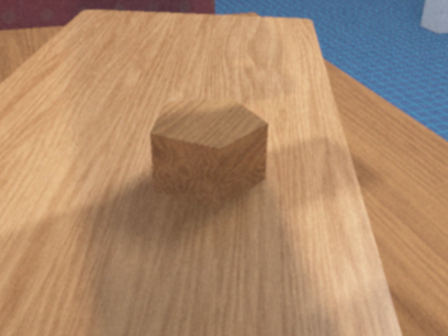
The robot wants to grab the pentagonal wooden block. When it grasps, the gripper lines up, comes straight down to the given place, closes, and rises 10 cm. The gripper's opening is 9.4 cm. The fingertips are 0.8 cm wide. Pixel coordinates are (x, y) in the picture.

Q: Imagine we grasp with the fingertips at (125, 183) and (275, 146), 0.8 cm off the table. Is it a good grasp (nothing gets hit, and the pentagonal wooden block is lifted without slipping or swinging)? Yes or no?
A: Yes
